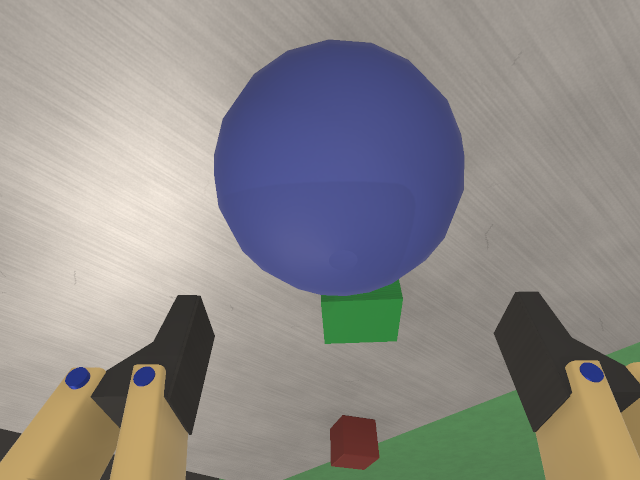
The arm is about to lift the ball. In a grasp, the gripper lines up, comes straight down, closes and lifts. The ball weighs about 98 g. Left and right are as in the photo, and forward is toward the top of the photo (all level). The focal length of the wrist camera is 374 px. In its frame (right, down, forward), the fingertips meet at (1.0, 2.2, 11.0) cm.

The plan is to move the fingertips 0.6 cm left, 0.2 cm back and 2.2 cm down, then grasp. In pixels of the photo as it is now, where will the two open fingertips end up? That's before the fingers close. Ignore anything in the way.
(206, 266) and (460, 263)

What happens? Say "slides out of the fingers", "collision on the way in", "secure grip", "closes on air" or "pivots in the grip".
slides out of the fingers

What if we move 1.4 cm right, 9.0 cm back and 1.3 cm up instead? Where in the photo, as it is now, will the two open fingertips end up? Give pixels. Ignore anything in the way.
(275, 465) and (476, 464)
